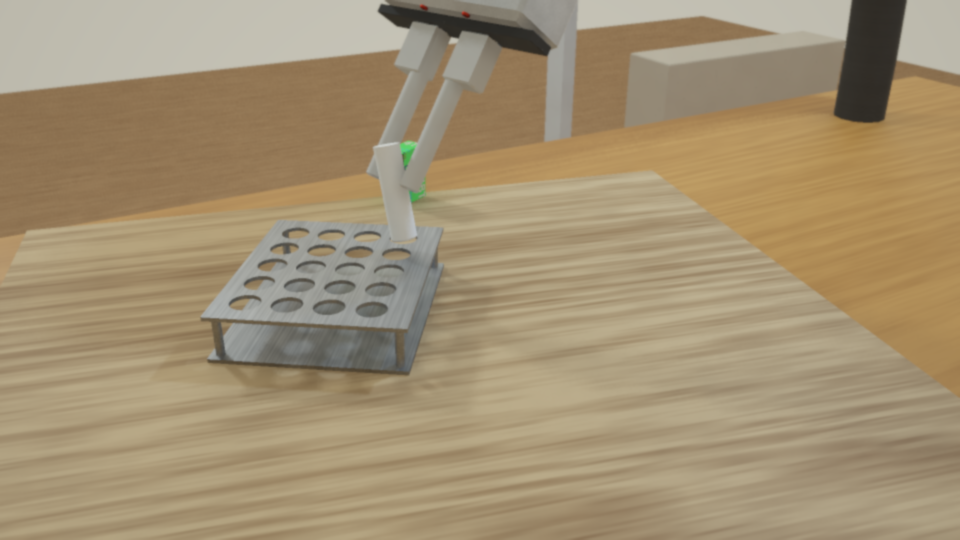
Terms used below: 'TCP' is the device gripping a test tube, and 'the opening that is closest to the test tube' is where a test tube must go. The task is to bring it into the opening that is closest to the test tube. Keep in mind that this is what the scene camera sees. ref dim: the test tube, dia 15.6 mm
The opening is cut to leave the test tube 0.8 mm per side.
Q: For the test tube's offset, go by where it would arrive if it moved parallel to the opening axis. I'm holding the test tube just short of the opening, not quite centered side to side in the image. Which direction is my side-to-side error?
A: Rightward.

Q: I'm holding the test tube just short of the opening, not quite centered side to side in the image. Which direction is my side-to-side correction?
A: Leftward.

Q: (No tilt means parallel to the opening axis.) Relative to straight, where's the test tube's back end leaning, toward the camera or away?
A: It's leaning away from the camera.

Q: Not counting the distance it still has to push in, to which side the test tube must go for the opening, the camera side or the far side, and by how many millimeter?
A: To the camera side, 3 mm.

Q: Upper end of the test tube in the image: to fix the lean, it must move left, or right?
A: right
